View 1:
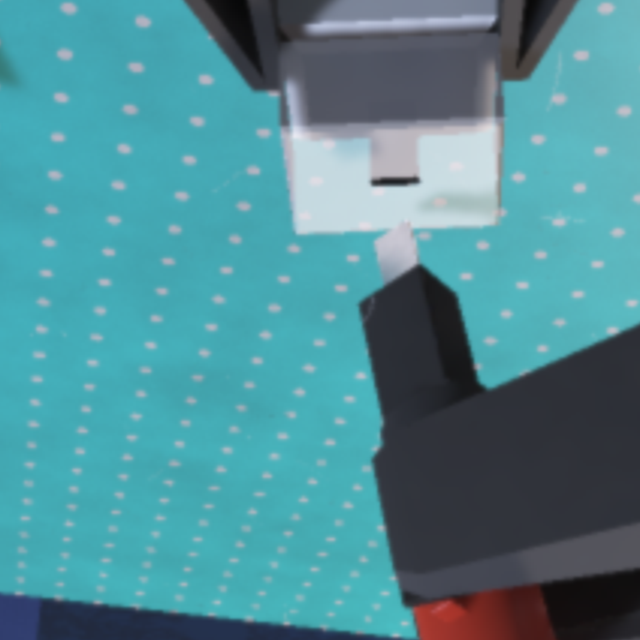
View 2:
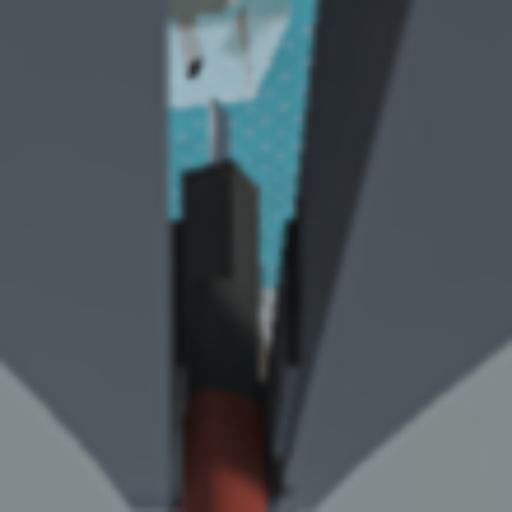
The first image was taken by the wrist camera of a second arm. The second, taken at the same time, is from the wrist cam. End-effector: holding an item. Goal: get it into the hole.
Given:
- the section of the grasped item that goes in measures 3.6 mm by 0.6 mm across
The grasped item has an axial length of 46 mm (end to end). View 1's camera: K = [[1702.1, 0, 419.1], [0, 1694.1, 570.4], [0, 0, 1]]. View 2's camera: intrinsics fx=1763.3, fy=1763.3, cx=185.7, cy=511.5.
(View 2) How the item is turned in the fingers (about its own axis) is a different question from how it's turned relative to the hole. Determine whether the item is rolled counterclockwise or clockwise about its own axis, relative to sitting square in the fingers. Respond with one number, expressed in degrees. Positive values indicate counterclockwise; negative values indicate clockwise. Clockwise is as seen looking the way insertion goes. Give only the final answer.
27
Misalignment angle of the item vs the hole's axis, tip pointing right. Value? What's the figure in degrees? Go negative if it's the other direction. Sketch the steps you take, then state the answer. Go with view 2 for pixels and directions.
Tip at (219, 106)
30 mm back along its center line: (222, 401)
If it were straight, that would be at (278, 412)
The difference has a component of 52.4 px left
At about 11.12 px/mm, that's 52.4 / 11.12 = 4.7 mm
Its tail end leans asin(4.7 / 30) = 9° that way, so its tip points right
Answer: 9
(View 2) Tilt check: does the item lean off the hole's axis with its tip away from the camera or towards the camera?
away
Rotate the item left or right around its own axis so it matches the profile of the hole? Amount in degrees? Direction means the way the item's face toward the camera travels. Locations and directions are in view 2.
right, 35 deg
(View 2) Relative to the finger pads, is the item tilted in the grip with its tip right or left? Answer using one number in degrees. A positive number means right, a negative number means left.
0
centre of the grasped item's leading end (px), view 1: (392, 232)
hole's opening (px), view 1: (395, 181)
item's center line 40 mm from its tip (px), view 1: (483, 629)
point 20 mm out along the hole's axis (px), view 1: (404, 391)
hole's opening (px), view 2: (195, 69)
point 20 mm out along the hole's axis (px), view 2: (233, 269)
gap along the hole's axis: 3.8 mm
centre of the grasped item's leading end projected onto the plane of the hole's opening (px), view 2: (212, 69)
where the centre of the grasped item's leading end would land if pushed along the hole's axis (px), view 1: (390, 194)
